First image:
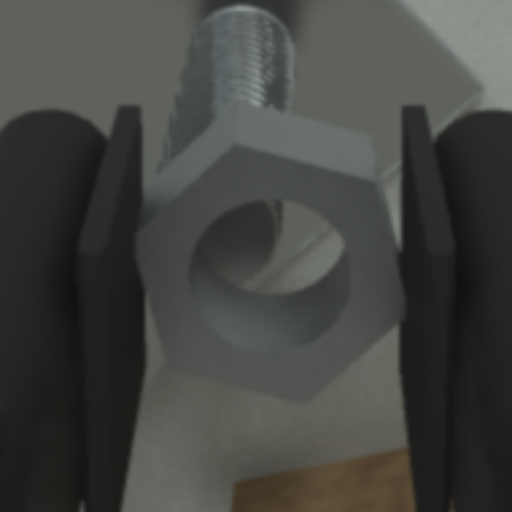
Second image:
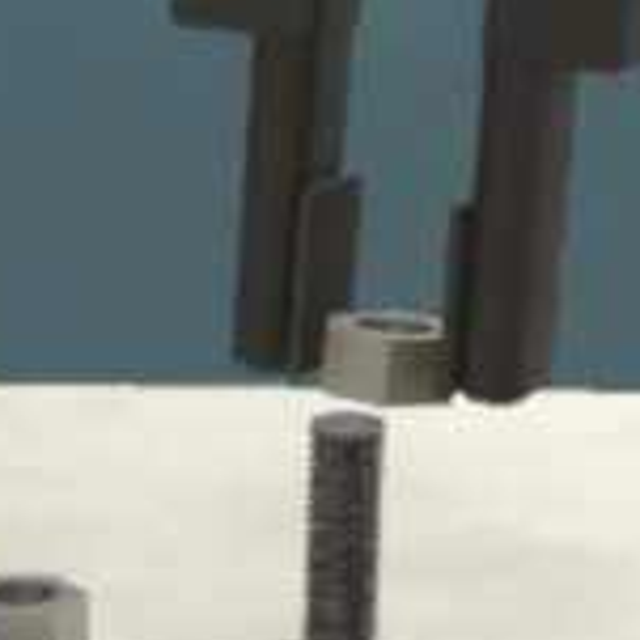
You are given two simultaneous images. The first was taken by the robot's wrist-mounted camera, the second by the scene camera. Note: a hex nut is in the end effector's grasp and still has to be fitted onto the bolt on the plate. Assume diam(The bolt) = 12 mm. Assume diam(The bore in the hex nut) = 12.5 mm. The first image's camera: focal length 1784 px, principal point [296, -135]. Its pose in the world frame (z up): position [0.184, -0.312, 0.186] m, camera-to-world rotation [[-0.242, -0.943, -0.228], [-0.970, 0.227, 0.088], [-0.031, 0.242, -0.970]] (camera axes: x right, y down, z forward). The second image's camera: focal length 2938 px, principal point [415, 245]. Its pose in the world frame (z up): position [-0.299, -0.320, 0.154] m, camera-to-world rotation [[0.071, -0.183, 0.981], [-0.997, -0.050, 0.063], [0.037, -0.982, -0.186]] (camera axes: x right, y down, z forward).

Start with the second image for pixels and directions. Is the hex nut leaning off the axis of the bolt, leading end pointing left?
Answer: yes
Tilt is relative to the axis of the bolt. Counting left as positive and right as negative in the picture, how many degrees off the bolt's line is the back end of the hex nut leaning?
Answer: -2°
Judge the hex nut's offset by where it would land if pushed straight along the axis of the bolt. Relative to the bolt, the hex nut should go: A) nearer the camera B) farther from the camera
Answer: A
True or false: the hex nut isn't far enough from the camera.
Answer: False
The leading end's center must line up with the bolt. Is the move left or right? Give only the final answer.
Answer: left
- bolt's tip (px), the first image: [211, 231]
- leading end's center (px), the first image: [272, 223]
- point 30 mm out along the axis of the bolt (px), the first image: [177, 425]
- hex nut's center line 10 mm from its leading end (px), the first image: [270, 275]
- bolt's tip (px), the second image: [348, 420]
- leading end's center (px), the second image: [389, 393]
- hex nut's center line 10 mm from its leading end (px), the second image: [394, 326]
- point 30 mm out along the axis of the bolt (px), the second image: [354, 220]
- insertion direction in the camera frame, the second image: [-0.04, 0.98, 0.19]
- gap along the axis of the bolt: 4.1 mm
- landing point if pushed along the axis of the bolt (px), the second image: [388, 420]
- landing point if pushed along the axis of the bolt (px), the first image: [274, 202]
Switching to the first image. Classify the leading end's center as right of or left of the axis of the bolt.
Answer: right
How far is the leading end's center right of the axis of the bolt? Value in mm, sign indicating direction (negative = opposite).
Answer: 4.9
